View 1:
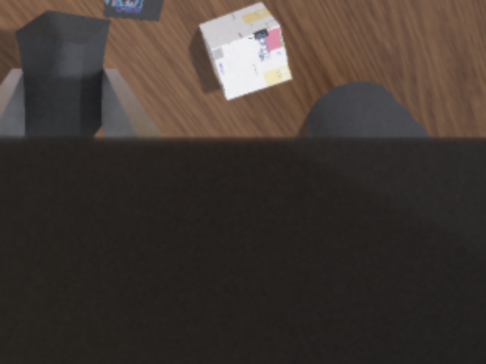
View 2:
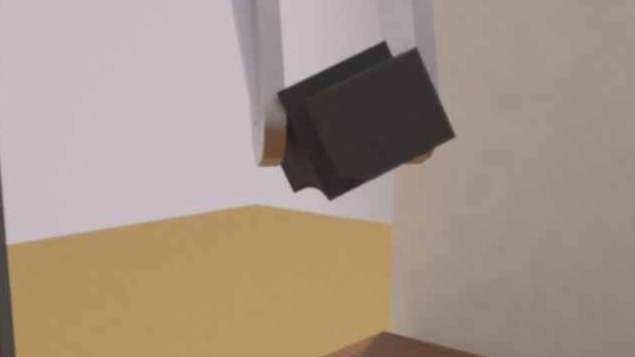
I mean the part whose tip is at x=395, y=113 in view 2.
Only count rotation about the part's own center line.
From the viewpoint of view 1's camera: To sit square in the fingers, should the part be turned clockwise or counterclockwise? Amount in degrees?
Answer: counterclockwise, 25°
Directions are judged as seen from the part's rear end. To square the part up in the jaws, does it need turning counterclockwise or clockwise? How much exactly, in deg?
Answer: counterclockwise, 25°
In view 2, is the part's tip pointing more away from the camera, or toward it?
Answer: toward
